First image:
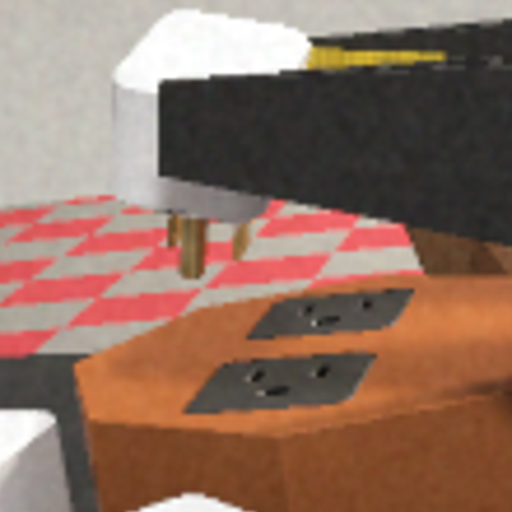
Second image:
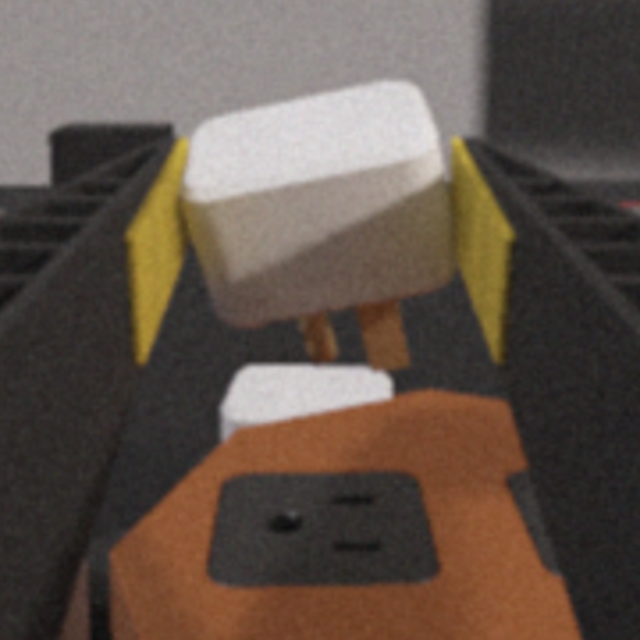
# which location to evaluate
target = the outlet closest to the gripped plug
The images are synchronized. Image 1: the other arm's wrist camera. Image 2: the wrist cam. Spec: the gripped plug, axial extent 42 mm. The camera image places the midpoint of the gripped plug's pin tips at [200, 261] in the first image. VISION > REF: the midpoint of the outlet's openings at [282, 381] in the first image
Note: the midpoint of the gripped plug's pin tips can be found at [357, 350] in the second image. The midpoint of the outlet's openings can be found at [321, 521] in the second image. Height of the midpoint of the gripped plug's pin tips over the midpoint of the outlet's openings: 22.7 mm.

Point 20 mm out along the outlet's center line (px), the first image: [266, 277]
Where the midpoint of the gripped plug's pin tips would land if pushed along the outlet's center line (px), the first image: [218, 376]
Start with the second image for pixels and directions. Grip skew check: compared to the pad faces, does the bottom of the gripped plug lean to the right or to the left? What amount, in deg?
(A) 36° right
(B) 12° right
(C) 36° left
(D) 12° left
B
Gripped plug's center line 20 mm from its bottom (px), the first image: [207, 164]
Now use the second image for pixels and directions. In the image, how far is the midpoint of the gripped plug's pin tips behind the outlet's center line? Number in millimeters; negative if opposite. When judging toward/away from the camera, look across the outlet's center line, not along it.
+14.3
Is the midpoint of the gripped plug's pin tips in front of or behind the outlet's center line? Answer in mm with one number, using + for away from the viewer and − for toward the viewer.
+14.3
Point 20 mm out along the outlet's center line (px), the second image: [321, 401]
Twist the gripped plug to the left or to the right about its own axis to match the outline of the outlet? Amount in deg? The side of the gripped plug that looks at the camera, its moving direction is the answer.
1° right
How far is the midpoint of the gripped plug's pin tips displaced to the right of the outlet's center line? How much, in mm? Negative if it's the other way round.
+5.9
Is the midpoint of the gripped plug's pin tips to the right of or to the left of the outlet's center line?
Right
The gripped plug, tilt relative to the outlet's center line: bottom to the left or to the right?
Right
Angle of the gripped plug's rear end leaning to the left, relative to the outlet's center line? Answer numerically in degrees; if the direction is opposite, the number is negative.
+12
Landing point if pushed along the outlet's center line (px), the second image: [357, 475]
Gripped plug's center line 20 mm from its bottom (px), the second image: [333, 251]
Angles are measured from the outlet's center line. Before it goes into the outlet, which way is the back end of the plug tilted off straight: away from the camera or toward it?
The back end is tilted 17° toward the camera.
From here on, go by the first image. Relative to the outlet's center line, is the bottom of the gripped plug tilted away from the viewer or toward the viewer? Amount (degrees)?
17° away
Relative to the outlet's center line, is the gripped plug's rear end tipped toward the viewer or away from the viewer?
Toward
